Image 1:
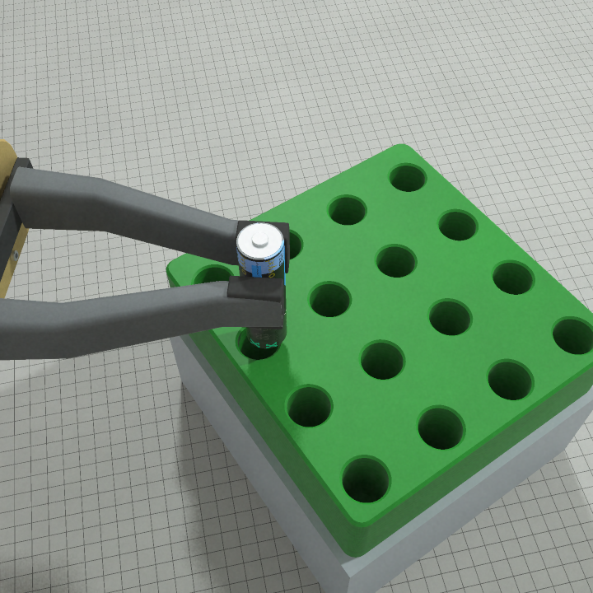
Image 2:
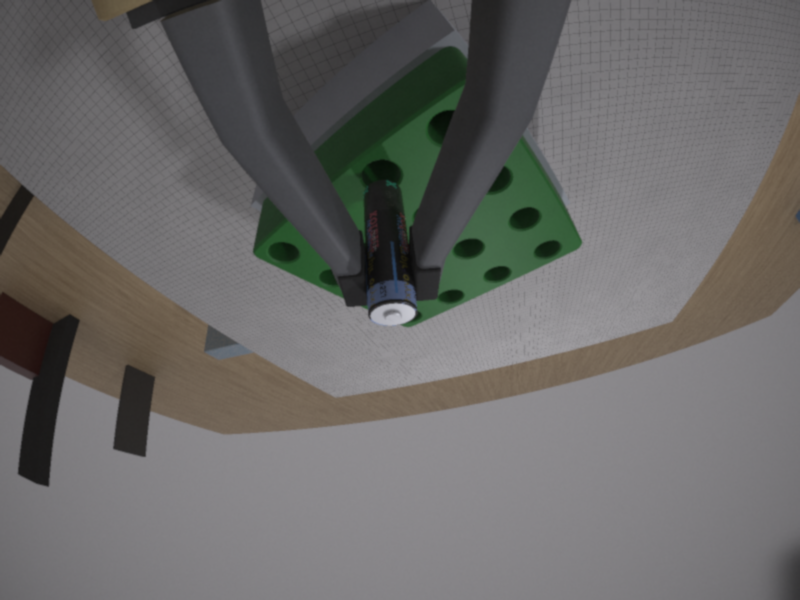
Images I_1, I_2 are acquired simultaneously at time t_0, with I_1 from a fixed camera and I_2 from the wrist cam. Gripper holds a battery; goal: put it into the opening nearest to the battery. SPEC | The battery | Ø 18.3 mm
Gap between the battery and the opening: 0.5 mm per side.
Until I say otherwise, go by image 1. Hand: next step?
Shift the battery 4.1 mm left and 0.8 mm away from the camera. Then guide it straight in.
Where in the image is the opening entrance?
(258, 340)
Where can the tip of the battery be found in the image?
(266, 331)
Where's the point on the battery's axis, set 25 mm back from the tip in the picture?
(264, 300)
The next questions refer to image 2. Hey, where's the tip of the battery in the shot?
(382, 194)
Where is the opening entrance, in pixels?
(381, 176)
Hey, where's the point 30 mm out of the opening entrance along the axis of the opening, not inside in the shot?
(385, 221)
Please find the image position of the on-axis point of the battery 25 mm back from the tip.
(385, 233)
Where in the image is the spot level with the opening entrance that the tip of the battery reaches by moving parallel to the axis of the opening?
(381, 182)
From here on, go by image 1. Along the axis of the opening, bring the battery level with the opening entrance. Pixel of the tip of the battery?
(267, 341)
